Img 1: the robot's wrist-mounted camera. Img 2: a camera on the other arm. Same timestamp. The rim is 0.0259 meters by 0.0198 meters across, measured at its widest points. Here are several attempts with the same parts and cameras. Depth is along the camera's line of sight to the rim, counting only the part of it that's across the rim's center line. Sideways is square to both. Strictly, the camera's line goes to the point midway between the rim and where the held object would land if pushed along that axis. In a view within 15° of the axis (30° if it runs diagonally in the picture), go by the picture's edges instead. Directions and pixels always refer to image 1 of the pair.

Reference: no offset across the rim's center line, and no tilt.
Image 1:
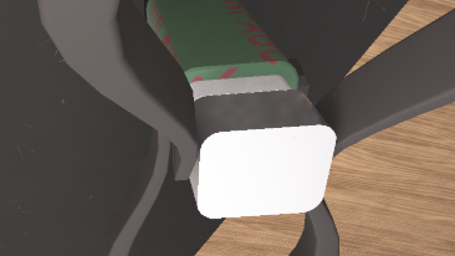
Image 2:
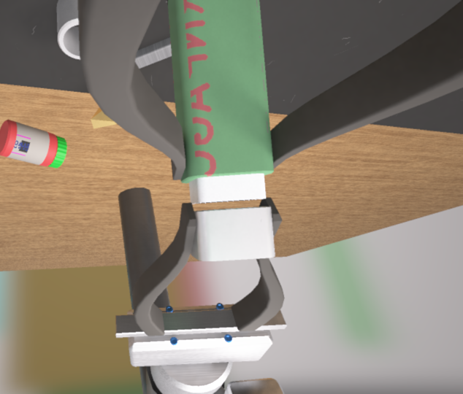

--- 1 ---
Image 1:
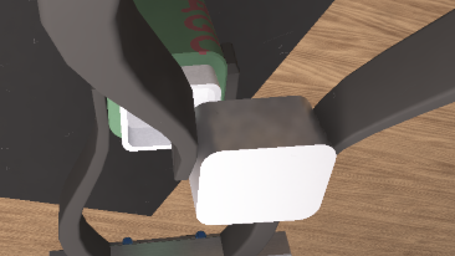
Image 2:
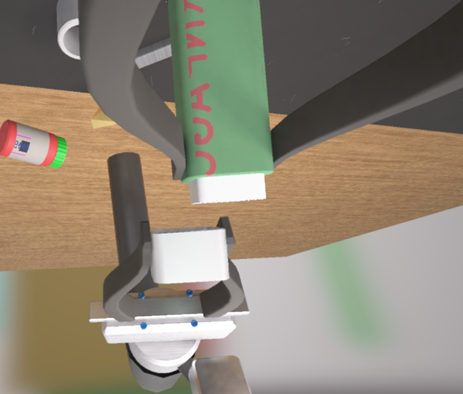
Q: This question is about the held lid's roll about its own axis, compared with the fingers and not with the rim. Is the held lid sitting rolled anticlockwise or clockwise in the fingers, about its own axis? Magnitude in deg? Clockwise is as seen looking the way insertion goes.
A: 0 degrees
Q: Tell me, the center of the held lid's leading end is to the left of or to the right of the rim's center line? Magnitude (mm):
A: 17 mm right
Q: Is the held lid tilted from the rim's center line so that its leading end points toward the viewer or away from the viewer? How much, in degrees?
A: 0 degrees
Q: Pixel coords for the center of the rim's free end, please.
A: (169, 119)
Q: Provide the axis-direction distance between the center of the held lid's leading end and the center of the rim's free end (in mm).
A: 10

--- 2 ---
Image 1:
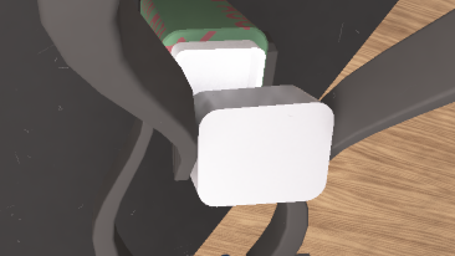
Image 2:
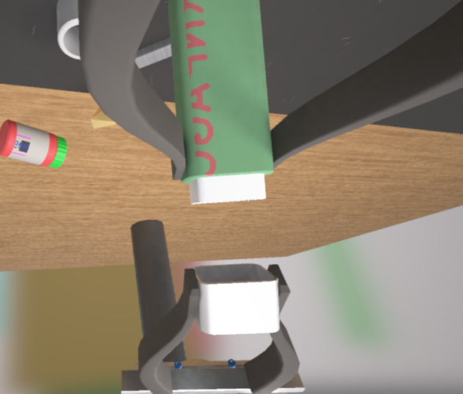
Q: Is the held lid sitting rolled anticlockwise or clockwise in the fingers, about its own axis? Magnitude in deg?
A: 0 degrees
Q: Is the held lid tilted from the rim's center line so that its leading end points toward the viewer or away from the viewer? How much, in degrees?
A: 6 degrees away
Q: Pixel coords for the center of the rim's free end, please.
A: (217, 83)
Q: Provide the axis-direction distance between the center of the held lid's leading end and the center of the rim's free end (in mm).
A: 28

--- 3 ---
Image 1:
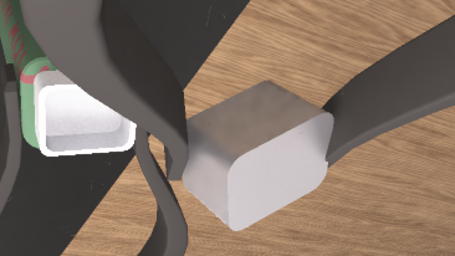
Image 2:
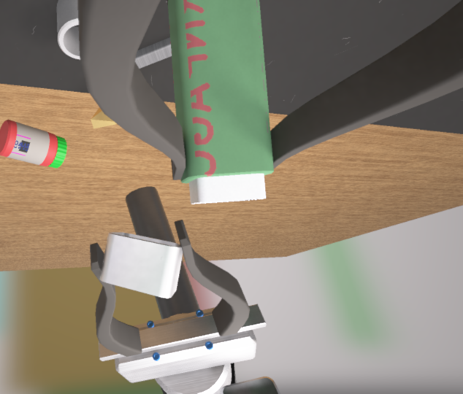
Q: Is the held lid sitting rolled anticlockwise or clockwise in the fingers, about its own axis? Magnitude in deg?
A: 8 degrees anticlockwise
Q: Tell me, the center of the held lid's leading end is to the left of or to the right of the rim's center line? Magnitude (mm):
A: 27 mm right
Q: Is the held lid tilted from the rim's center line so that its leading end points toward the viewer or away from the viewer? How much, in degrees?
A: 9 degrees toward
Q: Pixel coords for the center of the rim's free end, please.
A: (88, 120)
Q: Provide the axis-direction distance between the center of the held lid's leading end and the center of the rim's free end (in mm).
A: 13

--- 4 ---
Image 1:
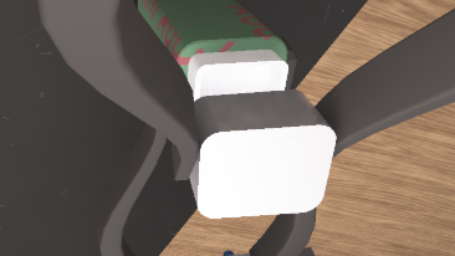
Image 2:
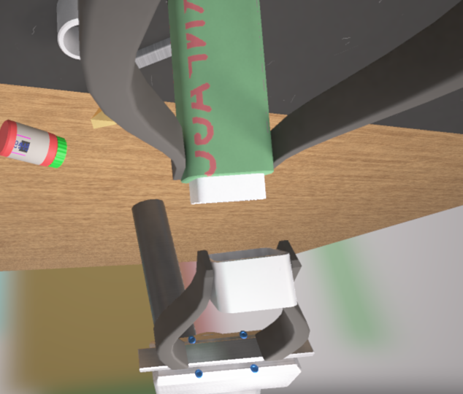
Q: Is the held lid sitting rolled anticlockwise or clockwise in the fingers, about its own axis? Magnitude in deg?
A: 0 degrees
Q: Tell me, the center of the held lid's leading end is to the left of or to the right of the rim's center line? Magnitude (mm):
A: 5 mm left
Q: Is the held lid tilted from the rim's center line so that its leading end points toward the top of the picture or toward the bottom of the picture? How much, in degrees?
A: 1 degree up
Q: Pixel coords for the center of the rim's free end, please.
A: (238, 96)
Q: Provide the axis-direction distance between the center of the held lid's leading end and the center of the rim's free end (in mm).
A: 22
